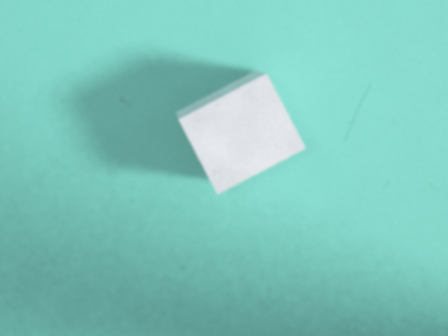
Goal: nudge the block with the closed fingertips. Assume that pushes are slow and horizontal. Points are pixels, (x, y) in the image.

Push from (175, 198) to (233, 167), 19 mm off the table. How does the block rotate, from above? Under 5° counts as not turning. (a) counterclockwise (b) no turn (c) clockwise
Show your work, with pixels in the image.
In the image, it goes mostly right.
The center of mass is at (237, 129).
The push's line passes below the center of mass.
Pushing right, below the center of mass, turns it counterclockwise.
Answer: a
